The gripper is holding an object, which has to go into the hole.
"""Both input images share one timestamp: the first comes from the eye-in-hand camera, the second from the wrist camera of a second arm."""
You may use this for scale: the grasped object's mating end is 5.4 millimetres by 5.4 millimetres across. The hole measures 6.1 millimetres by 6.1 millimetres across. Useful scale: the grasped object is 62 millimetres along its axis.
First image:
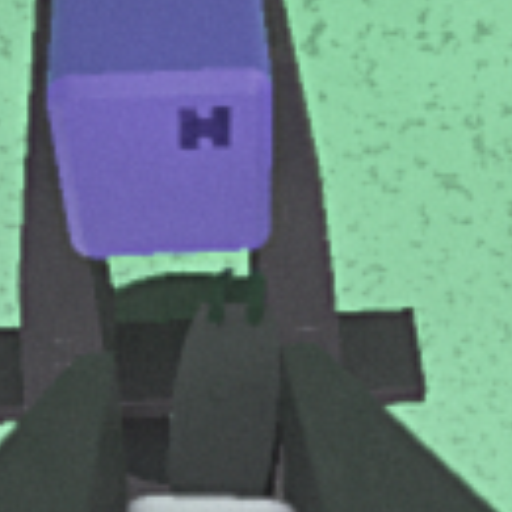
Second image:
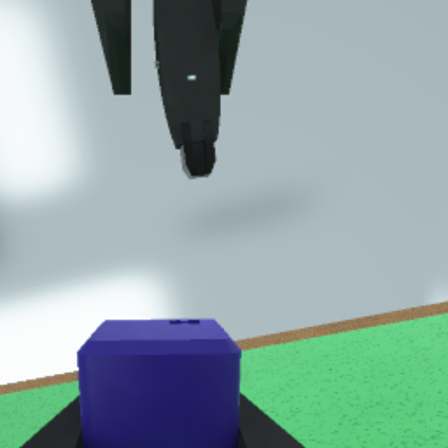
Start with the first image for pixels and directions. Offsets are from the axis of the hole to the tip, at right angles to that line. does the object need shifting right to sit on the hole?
no

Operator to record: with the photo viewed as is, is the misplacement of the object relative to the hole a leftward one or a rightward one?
Rightward

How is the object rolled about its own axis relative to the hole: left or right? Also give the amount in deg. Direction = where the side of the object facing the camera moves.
3° left

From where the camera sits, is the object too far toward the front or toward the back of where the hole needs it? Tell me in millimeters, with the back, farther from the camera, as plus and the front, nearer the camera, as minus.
-1.1 mm
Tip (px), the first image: [242, 280]
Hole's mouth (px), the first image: [204, 128]
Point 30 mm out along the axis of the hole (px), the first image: [216, 320]
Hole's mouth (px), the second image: [184, 322]
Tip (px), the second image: [200, 176]
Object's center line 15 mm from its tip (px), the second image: [189, 80]
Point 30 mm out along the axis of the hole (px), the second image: [184, 149]
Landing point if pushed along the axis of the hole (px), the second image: [198, 321]
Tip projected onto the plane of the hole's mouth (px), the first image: [228, 119]

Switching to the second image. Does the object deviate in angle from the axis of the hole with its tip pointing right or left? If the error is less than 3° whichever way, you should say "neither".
Right

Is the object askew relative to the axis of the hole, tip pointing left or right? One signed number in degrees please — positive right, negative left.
8
